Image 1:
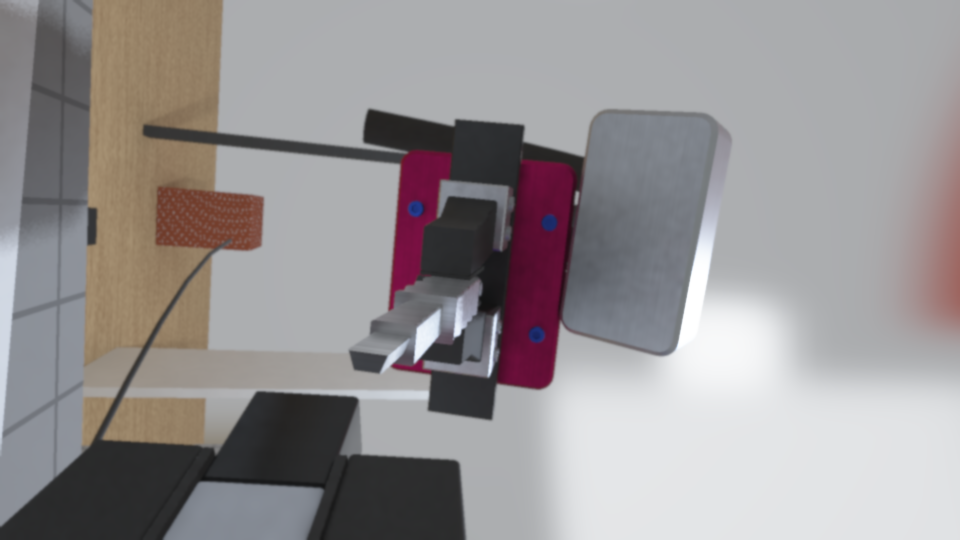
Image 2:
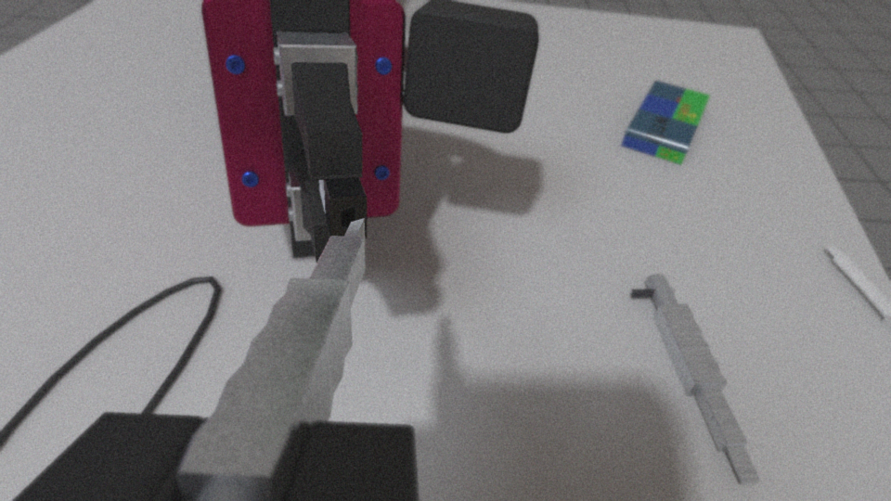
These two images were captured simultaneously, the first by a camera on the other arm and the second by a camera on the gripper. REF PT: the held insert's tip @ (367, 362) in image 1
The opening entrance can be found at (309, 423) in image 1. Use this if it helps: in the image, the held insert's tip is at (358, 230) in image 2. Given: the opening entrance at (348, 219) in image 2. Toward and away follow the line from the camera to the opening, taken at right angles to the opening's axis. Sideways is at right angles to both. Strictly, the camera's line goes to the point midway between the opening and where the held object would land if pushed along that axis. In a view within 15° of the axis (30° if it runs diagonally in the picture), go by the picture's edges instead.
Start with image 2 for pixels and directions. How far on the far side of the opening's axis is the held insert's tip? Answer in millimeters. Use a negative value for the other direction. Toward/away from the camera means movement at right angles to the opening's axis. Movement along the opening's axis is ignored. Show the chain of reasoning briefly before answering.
Image 2: tip at (358, 230), opening at (348, 219)
Image 1: tip at (367, 362), opening at (309, 423)
Let g be the gap along the axis, d the offset away from image 2's camera, and s the offset to the right in image 2
s ≈ 1.1 mm
In image 2 it looks 2.5 mm out along the axis: 0.5 g + 0.86 d - 0.01 s = 2.5
In image 1 it looks 8.9 mm out along the axis: 0.69 g - 0.12 d + 0.71 s = 8.9
Solving: g = 11.1 mm, d = -3.6 mm
Answer: -3.6
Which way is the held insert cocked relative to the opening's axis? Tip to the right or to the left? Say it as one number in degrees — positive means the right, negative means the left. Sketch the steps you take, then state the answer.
Tip at (358, 230)
50 mm back along its center line: (275, 418)
If it were straight, that would be at (428, 448)
The difference has a component of 133.7 px to the left
At about 9.44 px/mm, that's 133.7 / 9.44 = 14.2 mm
Its rear end leans asin(14.2 / 50) = 16° that way, so its tip points to the right
Answer: 16
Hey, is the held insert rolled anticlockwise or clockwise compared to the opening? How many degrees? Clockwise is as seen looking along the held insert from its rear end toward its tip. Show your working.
Across its tip, its midline runs from (351, 230) to (364, 230)
Matched to the opening, that would run from (351, 229) to (364, 230)
So it's rolled about 2° anticlockwise
Answer: anticlockwise, 2°
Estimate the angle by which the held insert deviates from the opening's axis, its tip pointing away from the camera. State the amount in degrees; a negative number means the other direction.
12
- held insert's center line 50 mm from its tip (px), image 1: (446, 299)
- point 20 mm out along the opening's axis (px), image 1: (354, 324)
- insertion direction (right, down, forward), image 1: [-0.03, 0.42, -0.91]
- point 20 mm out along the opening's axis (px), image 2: (365, 272)
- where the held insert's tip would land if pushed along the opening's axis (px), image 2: (349, 203)
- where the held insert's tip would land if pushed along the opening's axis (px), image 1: (345, 423)
